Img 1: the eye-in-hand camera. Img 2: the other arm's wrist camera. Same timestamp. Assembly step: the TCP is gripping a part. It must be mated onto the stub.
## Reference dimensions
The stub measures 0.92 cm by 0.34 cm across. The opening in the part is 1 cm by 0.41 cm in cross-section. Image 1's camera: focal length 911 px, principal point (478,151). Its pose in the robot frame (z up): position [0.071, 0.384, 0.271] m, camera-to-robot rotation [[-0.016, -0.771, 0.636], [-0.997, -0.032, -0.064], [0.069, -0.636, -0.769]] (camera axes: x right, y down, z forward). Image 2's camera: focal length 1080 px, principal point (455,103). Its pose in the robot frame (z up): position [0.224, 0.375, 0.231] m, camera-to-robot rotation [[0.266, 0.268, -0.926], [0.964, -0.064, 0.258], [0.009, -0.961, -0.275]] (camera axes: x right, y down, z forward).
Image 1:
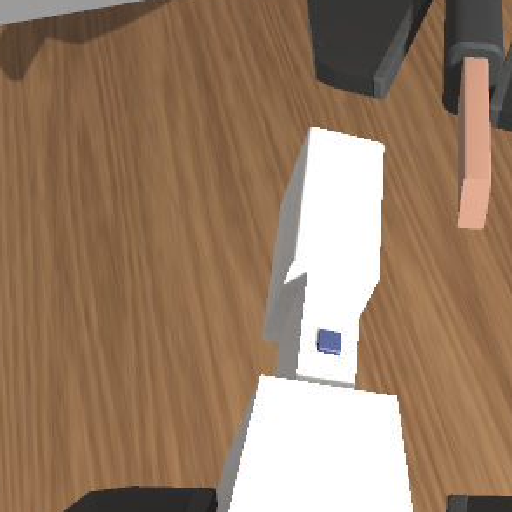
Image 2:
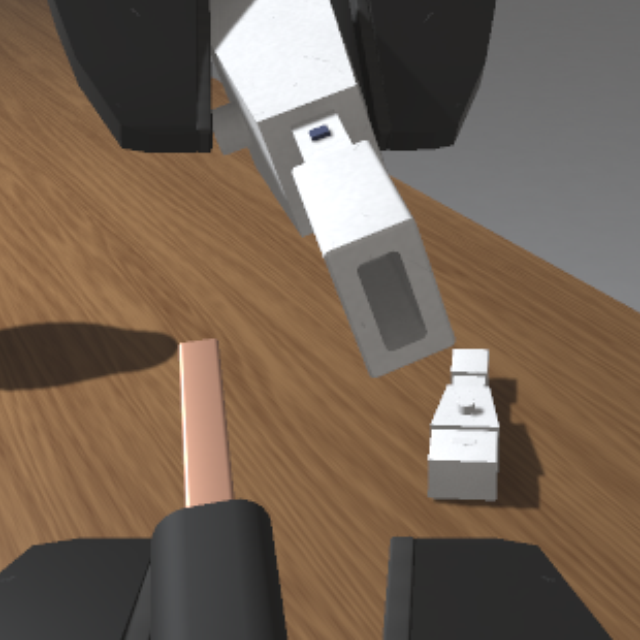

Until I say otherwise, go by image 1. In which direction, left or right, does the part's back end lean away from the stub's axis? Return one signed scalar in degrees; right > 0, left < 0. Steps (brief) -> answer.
Leading end at (330,175)
30 mm back along its center line: (309,410)
If it were straight, that would be at (298,410)
The difference has a component of 11.2 px right
At about 10.82 px/mm, that's 11.2 / 10.82 = 1.0 mm
Its back end leans asin(1.0 / 30) = 2° that way, so its leading end points left
Answer: 2
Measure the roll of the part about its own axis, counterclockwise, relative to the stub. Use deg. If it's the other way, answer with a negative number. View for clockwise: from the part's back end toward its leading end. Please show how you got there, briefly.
Across its leading end, its midline runs from (294,166) to (366,183)
Matched to the stub, that would run from (293,173) to (368,176)
So it's rolled about 16° clockwise
Answer: -16
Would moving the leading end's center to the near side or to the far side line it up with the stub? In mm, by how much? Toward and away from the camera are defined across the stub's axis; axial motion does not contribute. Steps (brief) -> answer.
Image 1: leading end at (330,175), stub at (474,204)
Image 2: leading end at (392,302), stub at (202,385)
Let g be the gap along the axis, d the offset away from image 1's camera, and s the offset to the right in image 1
s ≈ -17.3 mm
In image 1 it looks -3.6 mm out along the axis: 0.75 g + 0.65 d + 0.07 s = -3.6
In image 2 it looks 5.1 mm out along the axis: 0.57 g - 0.82 d - 0.02 s = 5.1
Solving: g = 1.1 mm, d = -5.0 mm
Answer: 5.0 mm to the far side
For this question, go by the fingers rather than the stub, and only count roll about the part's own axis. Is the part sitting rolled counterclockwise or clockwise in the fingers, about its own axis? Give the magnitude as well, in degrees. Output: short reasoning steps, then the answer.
Across its leading end, its midline runs from (294,166) to (366,183)
Square in the fingers, that would run from (293,176) to (368,174)
So it's rolled about 21° clockwise
Answer: 21° clockwise
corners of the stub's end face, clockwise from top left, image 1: (463,178), (491,180), (483,229), (457,227)
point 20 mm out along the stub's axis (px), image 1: (475,345)
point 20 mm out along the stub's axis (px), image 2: (194,273)
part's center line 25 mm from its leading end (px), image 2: (339,187)
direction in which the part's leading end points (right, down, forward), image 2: [0.29, 0.35, -0.89]
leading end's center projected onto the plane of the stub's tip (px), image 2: (395,308)
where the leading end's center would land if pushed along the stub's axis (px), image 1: (331,167)
